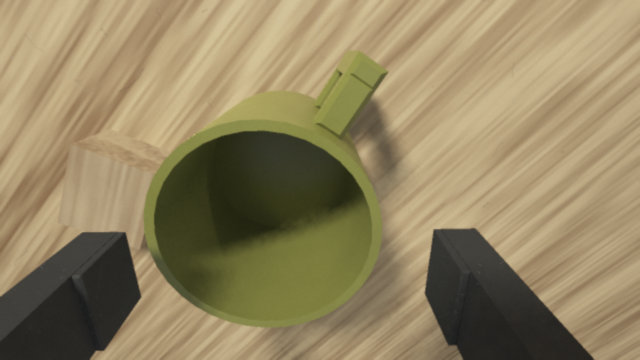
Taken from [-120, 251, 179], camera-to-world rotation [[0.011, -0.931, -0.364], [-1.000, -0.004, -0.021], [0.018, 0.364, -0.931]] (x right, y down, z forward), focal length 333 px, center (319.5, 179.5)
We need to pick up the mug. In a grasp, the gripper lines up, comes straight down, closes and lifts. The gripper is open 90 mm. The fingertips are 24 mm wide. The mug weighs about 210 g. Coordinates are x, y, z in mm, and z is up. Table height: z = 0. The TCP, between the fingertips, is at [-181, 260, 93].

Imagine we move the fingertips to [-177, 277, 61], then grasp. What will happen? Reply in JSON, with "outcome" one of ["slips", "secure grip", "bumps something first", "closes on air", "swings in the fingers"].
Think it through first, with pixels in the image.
Open fingertips: [130, 206] and [360, 204]
Their height above the table: 61 mm
Way in: a finger hits the mug at [374, 194].
Answer: {"outcome": "bumps something first"}

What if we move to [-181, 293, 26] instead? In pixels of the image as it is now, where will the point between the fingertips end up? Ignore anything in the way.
[226, 182]

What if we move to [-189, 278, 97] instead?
[222, 291]

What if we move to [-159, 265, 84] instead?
[264, 184]

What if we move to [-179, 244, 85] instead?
[331, 244]

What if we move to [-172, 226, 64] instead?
[376, 198]

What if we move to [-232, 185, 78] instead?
[472, 344]

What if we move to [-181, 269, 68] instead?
[263, 224]

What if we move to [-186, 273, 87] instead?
[245, 264]
